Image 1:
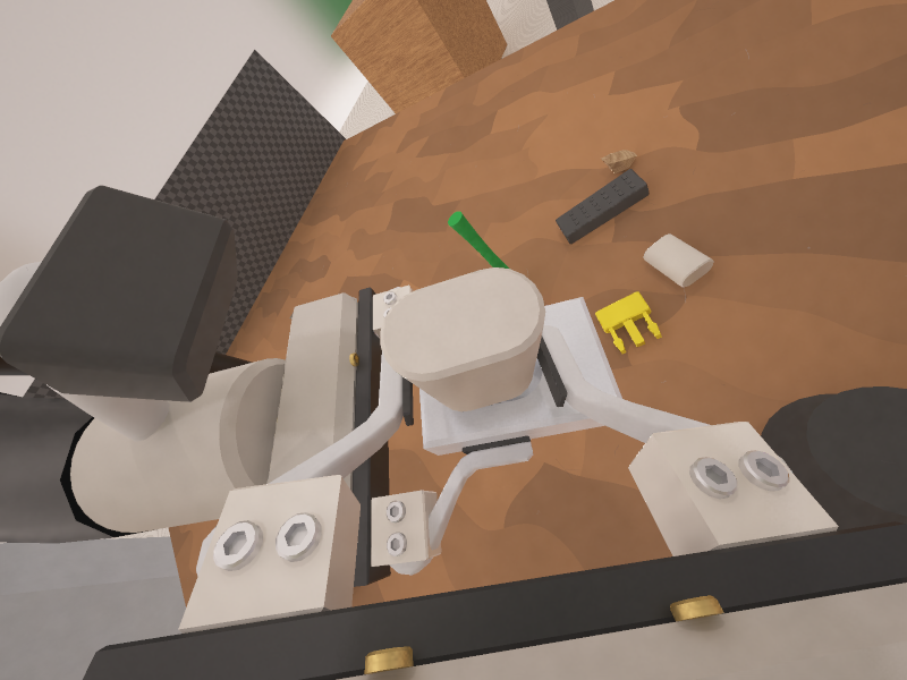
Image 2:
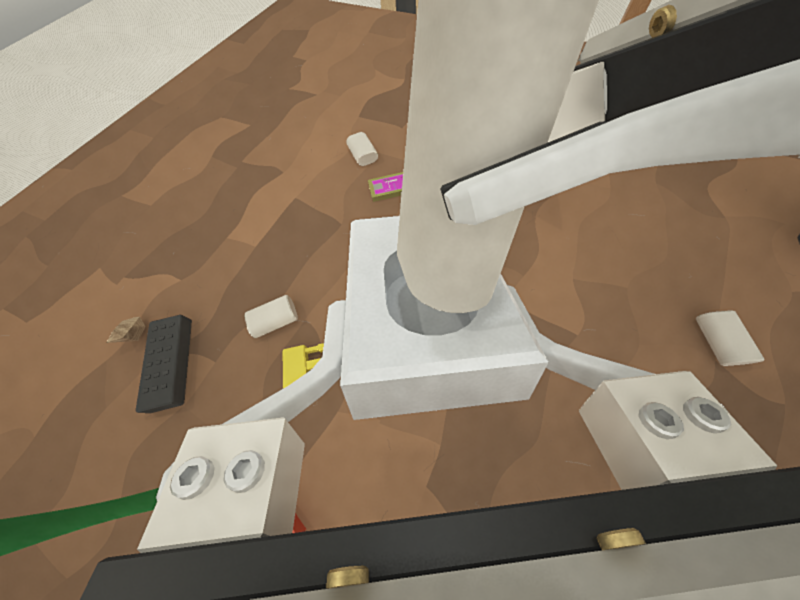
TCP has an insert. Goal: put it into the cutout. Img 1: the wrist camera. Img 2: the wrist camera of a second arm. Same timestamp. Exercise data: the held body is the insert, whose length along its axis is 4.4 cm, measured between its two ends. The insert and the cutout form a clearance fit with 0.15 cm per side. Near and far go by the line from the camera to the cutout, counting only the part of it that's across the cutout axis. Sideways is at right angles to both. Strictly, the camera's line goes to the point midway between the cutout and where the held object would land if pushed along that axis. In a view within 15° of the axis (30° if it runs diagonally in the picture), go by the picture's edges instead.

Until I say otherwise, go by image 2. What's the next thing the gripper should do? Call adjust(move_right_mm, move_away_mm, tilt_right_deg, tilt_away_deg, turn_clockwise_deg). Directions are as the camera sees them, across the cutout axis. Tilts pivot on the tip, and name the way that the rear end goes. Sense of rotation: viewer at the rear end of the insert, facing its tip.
adjust(-2.7, 1.1, -7, -6, 6)

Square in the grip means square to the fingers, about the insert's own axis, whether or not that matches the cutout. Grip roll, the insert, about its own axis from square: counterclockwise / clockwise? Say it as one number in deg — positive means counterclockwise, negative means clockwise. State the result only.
7
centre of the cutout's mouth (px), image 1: [489, 372]
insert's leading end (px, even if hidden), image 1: [483, 376]
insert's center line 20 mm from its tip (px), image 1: [475, 358]
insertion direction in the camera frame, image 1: [0.26, 0.46, 0.85]
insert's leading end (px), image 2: [439, 272]
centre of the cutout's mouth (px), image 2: [427, 281]
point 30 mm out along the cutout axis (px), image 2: [429, 145]
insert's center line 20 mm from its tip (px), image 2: [458, 180]
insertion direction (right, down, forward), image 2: [0.05, 0.73, 0.68]
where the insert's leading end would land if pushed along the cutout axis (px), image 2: [439, 285]
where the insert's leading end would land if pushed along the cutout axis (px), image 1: [485, 380]
